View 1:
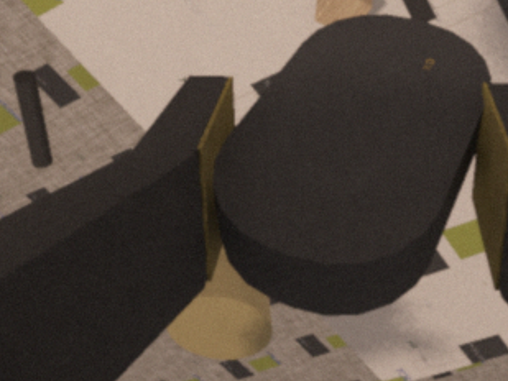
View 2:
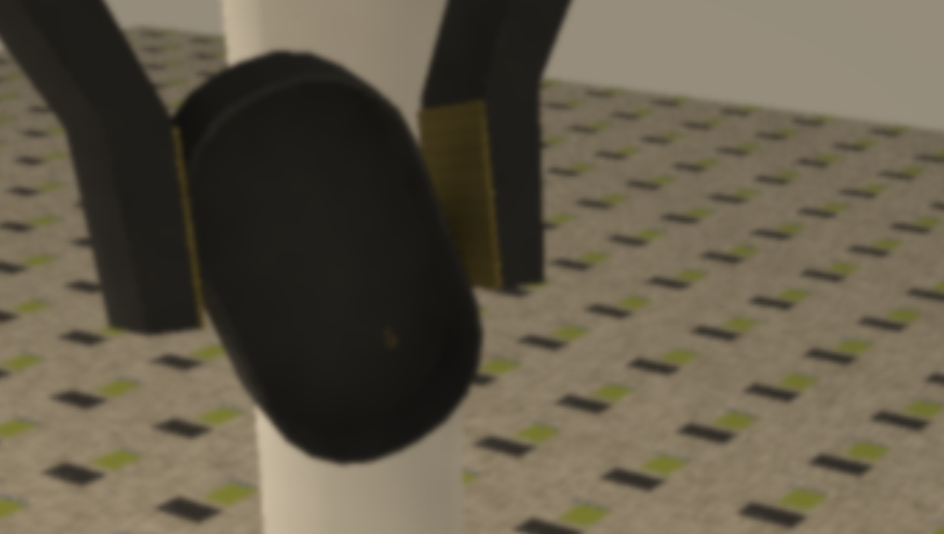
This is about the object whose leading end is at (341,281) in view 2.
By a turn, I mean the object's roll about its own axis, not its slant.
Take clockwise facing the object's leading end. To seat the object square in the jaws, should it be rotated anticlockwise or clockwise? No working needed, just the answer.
Clockwise
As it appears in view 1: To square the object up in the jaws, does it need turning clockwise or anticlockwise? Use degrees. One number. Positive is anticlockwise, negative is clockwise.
22
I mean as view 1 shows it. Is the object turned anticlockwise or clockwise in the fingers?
Clockwise
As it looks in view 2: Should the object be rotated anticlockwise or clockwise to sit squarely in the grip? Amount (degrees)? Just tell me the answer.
Clockwise, 22°
